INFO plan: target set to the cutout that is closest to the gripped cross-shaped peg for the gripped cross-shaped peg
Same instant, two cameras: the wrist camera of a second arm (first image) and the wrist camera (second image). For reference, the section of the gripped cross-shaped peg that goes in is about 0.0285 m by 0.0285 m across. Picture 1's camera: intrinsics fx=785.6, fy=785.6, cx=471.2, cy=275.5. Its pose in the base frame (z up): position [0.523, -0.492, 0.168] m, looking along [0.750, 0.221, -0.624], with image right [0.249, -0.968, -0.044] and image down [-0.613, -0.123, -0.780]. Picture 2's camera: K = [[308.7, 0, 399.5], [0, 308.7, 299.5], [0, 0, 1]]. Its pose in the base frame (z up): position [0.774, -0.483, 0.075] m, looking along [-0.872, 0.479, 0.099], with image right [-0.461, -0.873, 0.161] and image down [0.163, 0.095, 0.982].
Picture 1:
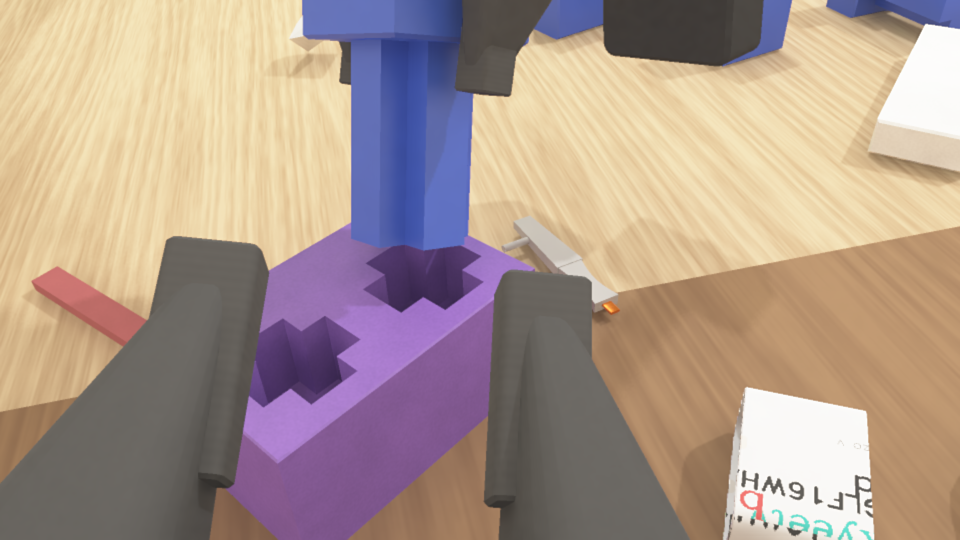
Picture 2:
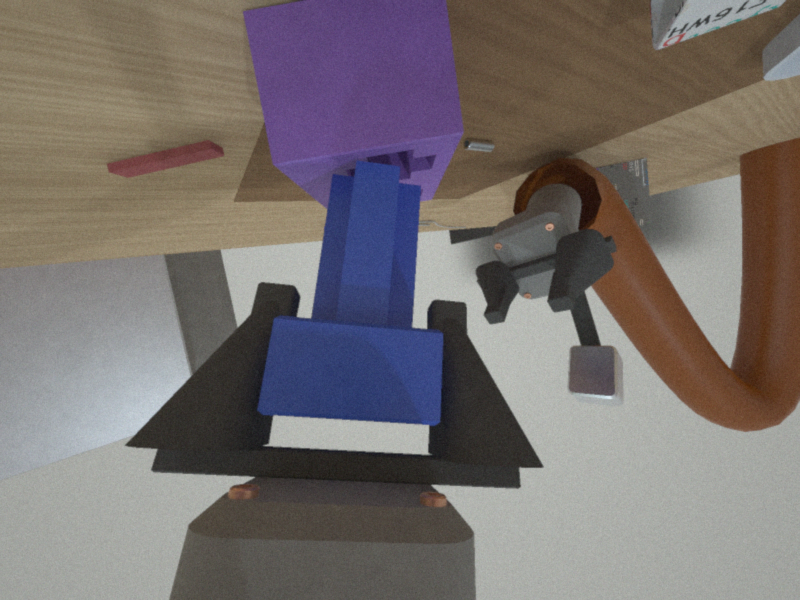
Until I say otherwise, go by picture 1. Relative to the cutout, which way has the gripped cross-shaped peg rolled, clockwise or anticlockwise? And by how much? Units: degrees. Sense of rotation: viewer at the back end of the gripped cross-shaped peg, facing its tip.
7 degrees clockwise

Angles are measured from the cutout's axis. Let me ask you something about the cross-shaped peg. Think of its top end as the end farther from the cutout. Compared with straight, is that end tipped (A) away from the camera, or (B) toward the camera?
A

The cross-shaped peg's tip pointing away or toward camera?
toward

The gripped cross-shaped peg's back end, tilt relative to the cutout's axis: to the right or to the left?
Right

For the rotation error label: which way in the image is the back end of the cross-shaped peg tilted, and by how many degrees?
Right, 7°

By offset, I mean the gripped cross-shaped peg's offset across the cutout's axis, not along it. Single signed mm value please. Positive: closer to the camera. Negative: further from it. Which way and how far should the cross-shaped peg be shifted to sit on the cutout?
6

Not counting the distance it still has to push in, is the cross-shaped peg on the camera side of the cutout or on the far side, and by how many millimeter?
On the far side, 6 mm.

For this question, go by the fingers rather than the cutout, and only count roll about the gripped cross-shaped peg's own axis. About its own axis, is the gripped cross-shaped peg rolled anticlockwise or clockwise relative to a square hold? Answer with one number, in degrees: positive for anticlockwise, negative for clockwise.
0

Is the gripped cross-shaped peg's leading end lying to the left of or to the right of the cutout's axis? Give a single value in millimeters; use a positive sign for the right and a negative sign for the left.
-2
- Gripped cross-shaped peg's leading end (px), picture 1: (410, 237)
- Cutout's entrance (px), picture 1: (423, 272)
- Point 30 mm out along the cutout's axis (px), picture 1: (413, 174)
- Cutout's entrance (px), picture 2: (391, 169)
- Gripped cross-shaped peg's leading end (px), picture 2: (376, 191)
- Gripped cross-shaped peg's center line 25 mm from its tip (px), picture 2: (369, 259)
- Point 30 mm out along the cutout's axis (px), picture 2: (405, 255)
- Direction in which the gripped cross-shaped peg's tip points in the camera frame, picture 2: [0.07, -0.96, 0.26]
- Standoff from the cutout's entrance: 7 mm
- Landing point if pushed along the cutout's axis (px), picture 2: (373, 170)
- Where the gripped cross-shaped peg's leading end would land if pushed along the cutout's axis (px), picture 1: (413, 259)

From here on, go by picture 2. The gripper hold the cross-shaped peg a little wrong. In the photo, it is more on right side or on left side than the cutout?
Left side

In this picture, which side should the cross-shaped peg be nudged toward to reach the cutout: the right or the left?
It should be nudged toward the right.
